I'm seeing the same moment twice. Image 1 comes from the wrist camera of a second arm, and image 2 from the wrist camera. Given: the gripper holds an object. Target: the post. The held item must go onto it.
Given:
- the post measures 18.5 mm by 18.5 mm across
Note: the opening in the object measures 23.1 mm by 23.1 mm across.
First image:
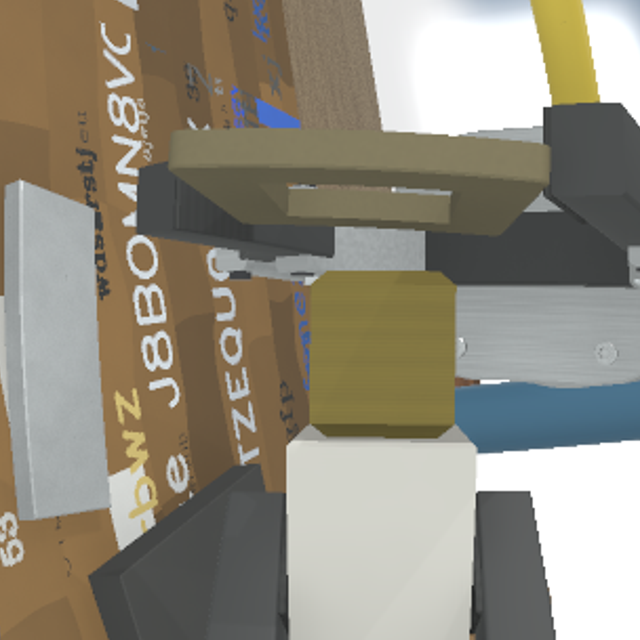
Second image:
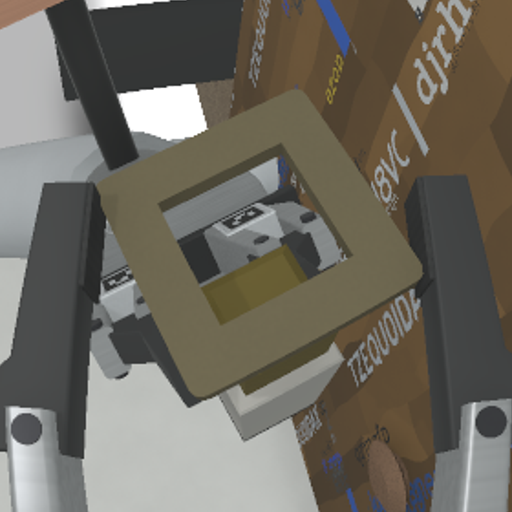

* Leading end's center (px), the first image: (364,204)
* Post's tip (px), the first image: (383,276)
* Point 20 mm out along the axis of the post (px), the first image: (384,138)
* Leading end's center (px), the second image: (254,238)
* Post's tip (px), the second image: (266,307)
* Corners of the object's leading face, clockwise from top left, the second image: (98,195), (299,98), (423,282), (198,405)
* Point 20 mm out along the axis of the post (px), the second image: (269,268)
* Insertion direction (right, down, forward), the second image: [0.02, 0.48, 0.88]
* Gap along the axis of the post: 8.4 mm
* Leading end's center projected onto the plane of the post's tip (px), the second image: (253,256)
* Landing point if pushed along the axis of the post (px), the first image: (363,268)

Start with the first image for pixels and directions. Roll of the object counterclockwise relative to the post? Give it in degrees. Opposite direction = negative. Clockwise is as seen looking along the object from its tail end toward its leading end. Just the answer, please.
-1

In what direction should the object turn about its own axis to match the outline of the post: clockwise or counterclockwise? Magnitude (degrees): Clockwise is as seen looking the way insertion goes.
1 deg counterclockwise

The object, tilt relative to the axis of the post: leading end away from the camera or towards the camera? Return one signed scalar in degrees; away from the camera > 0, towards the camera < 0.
1

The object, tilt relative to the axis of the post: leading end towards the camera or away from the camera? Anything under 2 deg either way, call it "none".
none

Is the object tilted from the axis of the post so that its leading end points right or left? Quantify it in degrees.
3 deg left

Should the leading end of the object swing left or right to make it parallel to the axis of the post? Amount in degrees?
3 deg right

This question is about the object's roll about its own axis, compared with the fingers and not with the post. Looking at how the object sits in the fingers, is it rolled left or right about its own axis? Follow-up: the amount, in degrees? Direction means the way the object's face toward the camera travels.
27 deg right

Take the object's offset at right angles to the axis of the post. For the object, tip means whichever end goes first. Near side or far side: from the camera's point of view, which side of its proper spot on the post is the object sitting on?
Near side

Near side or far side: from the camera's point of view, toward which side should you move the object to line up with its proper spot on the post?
Far side

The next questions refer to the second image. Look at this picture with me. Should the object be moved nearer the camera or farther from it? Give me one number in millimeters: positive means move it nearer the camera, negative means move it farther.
+9.2 mm

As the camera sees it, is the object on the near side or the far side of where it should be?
the far side
